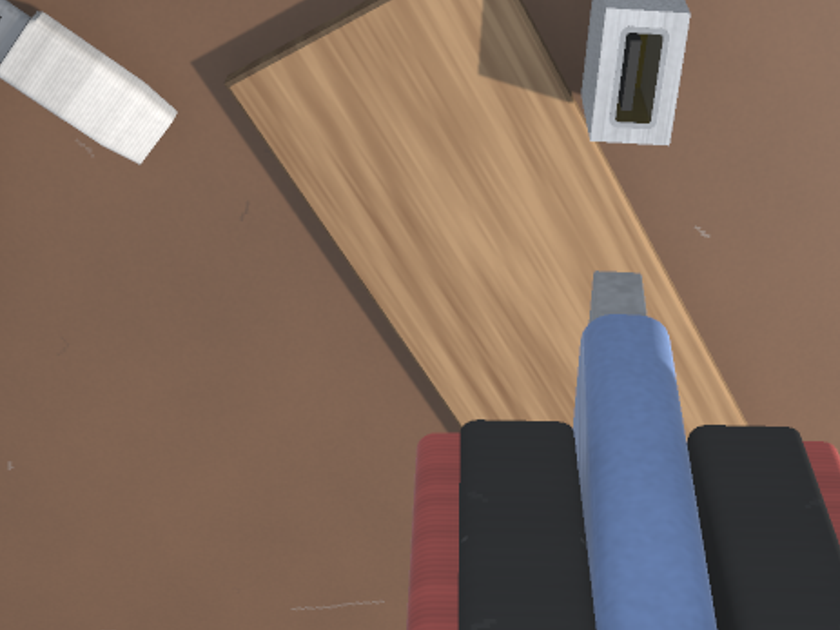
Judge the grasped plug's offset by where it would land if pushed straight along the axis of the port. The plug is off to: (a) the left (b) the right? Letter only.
a

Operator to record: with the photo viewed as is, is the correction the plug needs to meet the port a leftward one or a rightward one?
Rightward

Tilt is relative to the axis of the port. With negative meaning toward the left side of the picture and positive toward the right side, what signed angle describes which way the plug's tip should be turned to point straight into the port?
-2°

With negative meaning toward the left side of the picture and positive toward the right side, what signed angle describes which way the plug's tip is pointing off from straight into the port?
+2°

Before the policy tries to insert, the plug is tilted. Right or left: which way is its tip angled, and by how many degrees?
Right, 2 degrees

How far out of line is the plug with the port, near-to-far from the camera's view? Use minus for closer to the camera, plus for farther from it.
+1 mm

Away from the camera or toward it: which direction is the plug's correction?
Toward the camera.

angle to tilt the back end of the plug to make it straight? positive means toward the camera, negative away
-3°
